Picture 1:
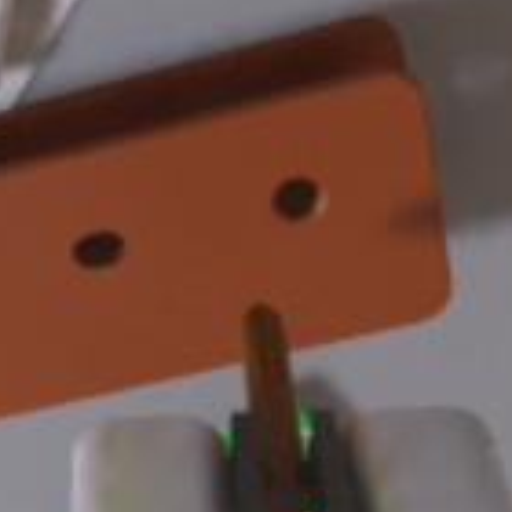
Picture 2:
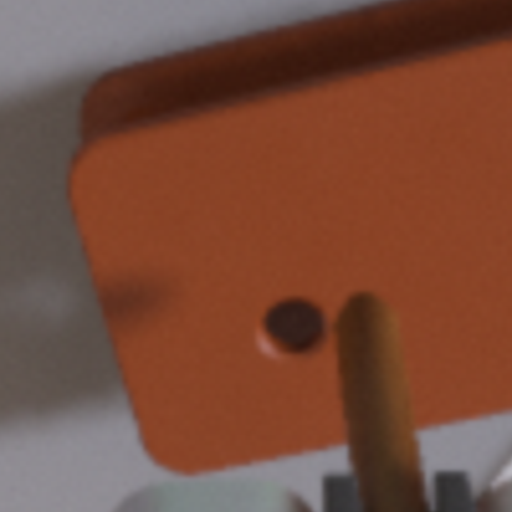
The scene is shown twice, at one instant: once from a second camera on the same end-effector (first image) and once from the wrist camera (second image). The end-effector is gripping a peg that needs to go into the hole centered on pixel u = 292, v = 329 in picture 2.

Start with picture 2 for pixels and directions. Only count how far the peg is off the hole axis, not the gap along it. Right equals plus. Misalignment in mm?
5 mm

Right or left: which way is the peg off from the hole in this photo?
It's off to the right.

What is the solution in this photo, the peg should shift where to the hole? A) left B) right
A

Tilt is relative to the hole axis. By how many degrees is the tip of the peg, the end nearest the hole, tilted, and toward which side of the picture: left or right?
1.7° to the left

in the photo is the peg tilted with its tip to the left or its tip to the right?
left

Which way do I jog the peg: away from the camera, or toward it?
away

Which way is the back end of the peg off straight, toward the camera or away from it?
Away from the camera, by 2.9°.

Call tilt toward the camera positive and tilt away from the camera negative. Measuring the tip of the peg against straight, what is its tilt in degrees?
+2.9°

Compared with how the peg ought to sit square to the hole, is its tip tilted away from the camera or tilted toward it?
Toward it
